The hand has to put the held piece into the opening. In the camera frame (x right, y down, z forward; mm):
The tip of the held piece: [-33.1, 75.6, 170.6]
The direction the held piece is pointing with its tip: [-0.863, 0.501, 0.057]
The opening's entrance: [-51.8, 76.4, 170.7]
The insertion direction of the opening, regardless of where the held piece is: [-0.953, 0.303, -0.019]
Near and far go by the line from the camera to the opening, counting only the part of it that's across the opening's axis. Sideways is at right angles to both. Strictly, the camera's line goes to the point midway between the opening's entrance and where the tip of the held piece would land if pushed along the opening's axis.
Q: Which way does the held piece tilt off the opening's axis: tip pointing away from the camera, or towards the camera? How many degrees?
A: Away, 8°

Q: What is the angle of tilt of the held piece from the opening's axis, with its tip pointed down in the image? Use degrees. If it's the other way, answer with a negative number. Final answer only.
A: 10

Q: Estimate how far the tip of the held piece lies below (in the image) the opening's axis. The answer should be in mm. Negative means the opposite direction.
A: 4.7
